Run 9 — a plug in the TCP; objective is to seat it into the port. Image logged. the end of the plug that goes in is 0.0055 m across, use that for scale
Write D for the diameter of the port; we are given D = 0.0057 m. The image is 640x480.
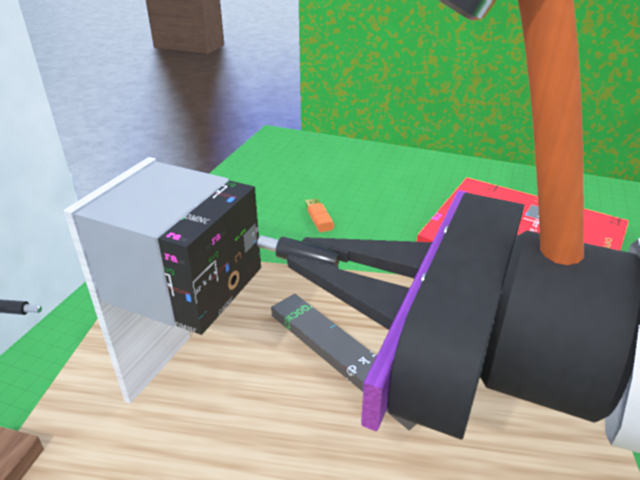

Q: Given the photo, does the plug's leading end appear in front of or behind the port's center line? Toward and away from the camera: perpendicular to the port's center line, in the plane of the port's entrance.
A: In front

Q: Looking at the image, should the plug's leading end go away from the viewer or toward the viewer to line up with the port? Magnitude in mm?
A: Away, 14.6 mm

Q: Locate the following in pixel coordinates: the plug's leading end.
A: (259, 240)

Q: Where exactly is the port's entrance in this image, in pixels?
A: (233, 280)

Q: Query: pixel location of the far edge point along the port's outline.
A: (236, 280)

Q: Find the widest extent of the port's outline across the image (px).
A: 12 px

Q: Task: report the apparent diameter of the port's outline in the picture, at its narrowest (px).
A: 5 px

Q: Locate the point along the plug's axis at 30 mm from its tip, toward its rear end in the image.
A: (319, 257)

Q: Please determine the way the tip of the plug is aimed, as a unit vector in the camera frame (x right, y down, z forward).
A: [-0.91, -0.24, 0.34]

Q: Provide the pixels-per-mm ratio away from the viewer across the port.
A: 1.0

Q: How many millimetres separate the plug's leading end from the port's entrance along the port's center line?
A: 14.1 mm

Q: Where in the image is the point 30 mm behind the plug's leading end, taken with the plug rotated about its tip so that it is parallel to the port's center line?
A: (319, 257)

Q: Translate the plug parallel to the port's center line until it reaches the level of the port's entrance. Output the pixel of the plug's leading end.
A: (232, 233)
